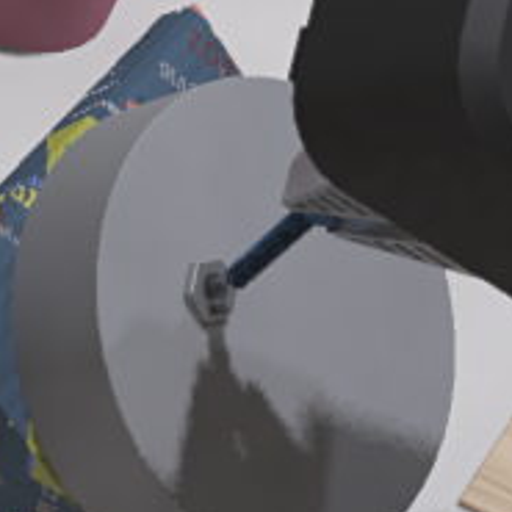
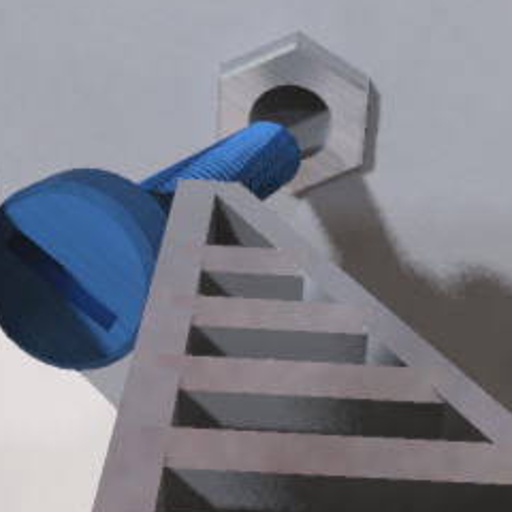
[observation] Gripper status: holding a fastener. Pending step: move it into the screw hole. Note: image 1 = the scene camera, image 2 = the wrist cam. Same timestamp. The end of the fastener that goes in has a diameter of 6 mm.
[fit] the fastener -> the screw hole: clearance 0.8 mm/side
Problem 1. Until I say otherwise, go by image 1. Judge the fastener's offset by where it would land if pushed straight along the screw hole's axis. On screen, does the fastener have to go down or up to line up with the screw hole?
Down
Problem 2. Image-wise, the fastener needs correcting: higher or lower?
Lower
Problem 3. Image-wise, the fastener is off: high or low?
High
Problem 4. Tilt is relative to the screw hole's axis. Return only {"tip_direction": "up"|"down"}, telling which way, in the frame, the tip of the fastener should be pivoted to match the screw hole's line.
{"tip_direction": "up"}
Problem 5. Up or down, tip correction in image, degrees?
Up 19.6°
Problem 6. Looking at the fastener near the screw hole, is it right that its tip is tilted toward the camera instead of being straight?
No
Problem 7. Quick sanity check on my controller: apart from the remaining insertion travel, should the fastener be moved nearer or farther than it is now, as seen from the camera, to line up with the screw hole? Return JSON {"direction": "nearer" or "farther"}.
{"direction": "farther"}
